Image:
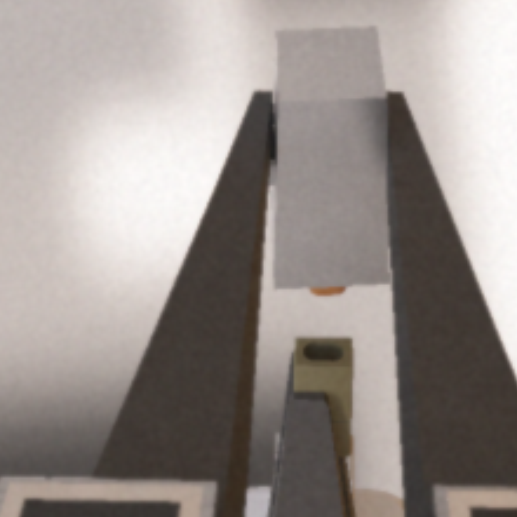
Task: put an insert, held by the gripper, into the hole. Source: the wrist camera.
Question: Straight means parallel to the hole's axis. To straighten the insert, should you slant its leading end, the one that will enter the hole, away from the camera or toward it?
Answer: toward
